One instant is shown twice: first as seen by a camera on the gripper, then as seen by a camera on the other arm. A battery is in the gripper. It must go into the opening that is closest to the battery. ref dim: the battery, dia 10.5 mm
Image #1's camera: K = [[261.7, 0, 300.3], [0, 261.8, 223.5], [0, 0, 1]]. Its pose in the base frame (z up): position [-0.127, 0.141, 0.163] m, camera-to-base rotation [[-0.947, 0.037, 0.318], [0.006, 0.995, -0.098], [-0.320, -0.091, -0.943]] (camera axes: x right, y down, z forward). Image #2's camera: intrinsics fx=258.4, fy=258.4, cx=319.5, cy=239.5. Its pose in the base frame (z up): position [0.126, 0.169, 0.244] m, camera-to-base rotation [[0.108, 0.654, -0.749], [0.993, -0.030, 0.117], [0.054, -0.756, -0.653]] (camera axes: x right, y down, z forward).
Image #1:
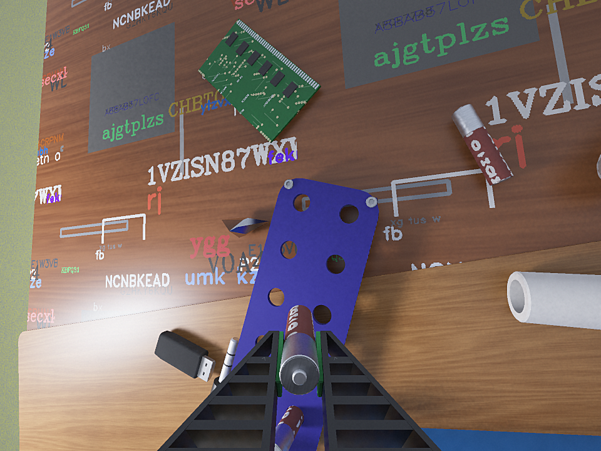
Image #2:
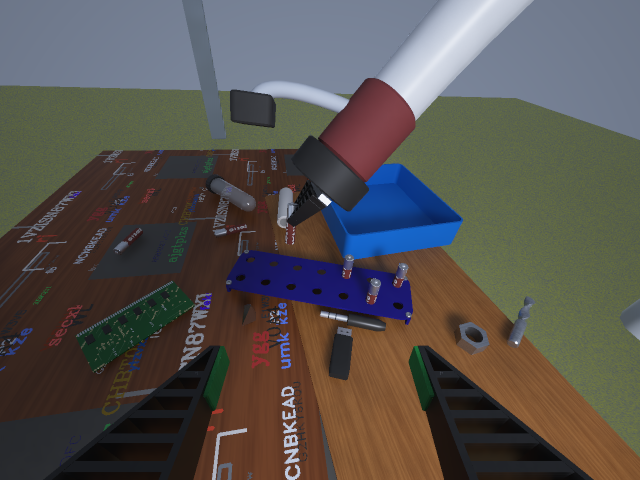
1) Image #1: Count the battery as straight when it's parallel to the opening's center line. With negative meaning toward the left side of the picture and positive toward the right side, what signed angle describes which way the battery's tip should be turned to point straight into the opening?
+19°
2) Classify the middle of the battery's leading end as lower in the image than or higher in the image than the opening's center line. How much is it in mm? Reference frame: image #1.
8.2 mm higher
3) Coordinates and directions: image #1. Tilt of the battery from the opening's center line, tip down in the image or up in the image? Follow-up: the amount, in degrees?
5 degrees up
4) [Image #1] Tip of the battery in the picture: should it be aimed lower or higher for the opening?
lower
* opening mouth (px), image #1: (321, 314)
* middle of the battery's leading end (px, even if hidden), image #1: (300, 317)
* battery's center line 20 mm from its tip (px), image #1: (299, 336)
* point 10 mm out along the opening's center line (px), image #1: (317, 319)
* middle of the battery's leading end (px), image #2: (289, 242)
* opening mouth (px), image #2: (297, 267)
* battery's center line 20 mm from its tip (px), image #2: (291, 225)
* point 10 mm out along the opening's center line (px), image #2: (297, 261)
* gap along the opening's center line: 39.3 mm
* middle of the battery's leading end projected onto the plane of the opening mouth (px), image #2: (290, 267)
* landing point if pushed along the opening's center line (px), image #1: (322, 300)
